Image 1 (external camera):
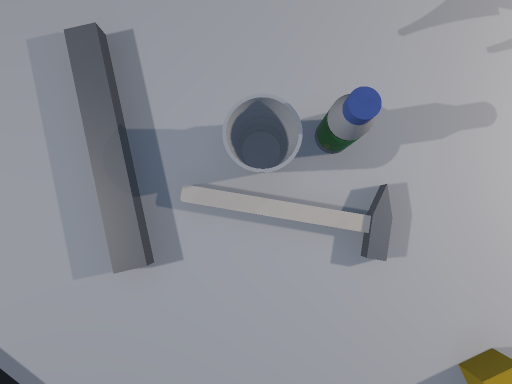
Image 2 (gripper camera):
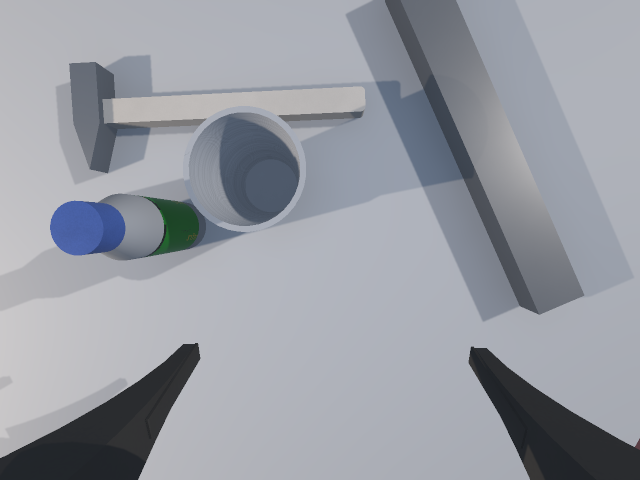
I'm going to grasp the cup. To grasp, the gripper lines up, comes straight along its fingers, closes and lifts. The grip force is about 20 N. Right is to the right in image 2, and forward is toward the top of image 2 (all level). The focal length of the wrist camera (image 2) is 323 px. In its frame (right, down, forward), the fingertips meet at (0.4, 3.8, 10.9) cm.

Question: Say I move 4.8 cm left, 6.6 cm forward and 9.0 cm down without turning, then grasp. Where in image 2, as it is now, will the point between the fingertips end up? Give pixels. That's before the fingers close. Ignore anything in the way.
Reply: (253, 186)

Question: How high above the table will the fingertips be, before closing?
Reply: 8.0 cm

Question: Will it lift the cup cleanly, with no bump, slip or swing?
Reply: Yes
